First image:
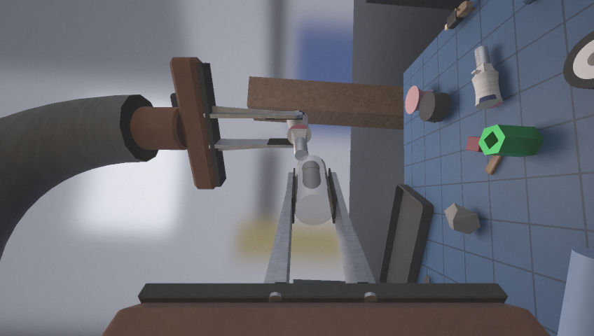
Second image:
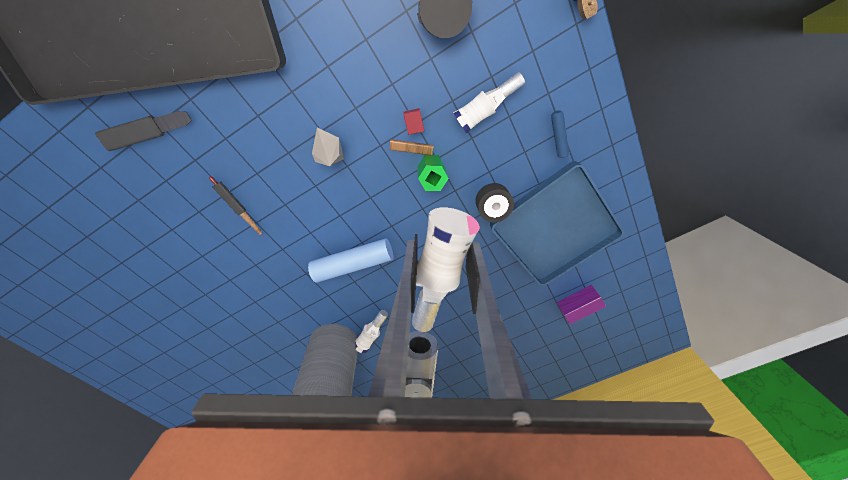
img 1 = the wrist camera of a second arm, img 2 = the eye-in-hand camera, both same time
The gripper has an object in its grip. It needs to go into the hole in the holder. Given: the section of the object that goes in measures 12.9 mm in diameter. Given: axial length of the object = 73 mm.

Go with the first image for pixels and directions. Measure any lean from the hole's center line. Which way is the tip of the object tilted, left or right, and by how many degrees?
Right, 3 degrees
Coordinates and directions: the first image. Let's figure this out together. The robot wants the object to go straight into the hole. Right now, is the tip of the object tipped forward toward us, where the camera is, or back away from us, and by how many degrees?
Back away from us, 9 degrees.
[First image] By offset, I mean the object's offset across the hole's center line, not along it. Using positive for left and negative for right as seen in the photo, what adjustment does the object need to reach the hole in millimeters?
-7.6 mm
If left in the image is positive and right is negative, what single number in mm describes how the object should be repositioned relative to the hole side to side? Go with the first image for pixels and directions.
-7.6 mm
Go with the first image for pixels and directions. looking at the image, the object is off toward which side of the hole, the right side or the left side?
the left side
